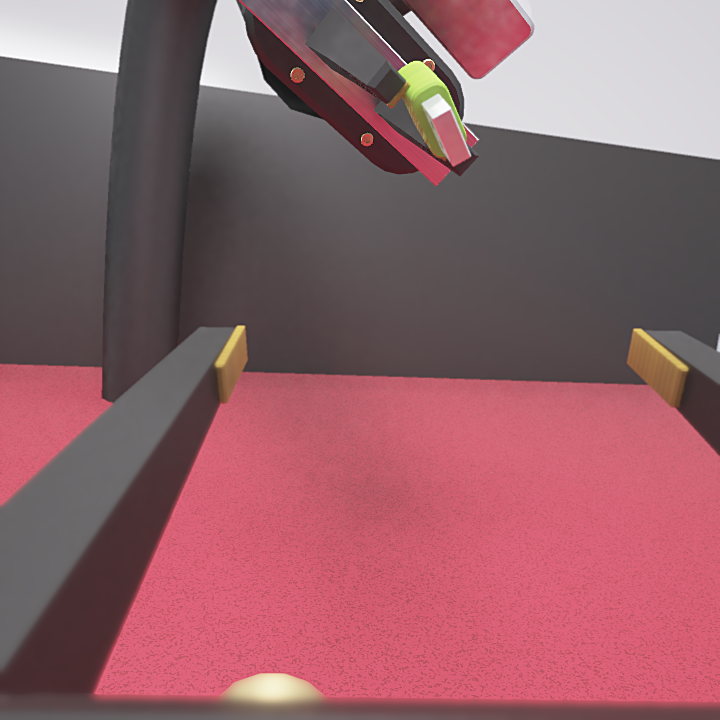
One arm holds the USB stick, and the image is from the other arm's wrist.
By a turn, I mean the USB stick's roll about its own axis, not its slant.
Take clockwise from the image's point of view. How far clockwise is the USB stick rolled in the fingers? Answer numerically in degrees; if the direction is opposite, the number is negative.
+19

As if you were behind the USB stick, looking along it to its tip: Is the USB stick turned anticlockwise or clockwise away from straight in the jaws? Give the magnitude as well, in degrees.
anticlockwise, 19°

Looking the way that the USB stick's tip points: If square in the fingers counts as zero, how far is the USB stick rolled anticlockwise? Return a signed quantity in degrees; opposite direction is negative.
+19

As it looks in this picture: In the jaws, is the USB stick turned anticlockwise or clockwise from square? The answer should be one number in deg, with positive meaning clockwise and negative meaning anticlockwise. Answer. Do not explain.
+19

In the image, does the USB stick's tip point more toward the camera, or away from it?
toward
